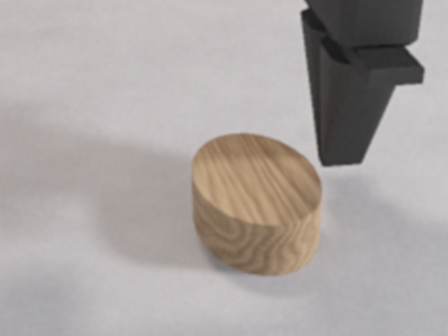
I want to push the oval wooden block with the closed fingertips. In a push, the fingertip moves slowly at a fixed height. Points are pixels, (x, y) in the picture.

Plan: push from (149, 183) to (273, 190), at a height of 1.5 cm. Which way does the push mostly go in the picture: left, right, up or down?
right

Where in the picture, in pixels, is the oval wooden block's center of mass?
(254, 199)

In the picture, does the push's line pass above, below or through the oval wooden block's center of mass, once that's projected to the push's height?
Through it

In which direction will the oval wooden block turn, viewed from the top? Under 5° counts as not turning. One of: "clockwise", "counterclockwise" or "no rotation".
no rotation
